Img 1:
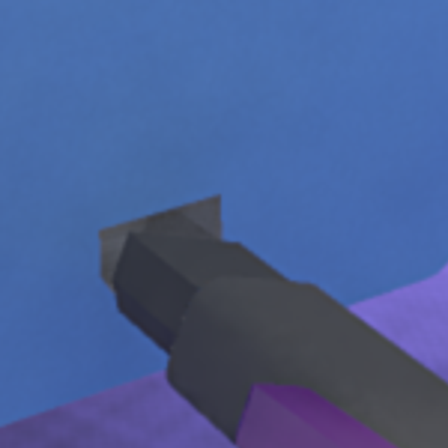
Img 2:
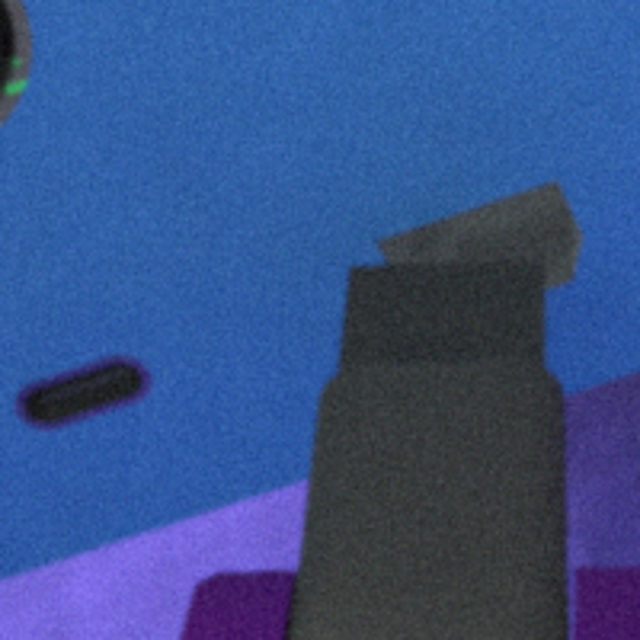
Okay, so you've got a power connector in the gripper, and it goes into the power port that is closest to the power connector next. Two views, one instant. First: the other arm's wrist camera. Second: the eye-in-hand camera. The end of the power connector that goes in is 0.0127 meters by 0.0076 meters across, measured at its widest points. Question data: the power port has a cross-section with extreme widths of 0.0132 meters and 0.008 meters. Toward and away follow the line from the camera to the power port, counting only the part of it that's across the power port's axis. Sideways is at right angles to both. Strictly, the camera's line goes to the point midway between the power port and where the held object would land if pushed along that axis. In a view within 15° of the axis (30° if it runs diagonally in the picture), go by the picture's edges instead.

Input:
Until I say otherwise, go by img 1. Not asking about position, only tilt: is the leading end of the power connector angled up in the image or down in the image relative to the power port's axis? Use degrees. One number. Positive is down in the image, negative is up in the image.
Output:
-2.4
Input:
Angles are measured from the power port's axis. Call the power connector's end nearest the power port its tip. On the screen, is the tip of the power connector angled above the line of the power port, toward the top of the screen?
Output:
Yes
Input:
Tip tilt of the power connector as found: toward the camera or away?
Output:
As found, the tip is tilted 3.1° toward the camera.
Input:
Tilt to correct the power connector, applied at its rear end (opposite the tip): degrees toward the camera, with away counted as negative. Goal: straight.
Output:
3.1°
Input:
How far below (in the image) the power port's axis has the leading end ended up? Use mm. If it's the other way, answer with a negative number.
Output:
1
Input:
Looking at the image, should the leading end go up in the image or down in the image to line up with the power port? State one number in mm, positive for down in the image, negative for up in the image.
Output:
-1
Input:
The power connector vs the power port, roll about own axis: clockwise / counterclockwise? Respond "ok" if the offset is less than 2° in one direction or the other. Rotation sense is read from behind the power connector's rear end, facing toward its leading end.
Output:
Clockwise
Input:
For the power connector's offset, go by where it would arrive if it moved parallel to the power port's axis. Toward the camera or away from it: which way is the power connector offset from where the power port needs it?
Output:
Toward
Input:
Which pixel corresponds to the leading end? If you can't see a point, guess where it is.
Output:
(169, 274)
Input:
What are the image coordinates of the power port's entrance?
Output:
(162, 250)
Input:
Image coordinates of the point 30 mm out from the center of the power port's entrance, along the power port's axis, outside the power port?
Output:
(370, 398)
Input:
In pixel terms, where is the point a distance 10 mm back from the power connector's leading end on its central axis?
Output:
(235, 327)
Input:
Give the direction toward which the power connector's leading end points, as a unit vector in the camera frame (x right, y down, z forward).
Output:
[-0.51, -0.39, 0.76]
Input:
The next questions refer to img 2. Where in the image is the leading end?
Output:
(449, 306)
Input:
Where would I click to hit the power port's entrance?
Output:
(488, 256)
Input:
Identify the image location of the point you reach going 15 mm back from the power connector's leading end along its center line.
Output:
(440, 470)
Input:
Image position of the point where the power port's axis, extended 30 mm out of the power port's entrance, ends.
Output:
(461, 574)
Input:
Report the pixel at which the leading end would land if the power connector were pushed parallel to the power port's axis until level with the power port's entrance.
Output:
(453, 262)
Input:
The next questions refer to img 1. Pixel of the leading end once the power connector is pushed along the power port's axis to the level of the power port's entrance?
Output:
(140, 252)
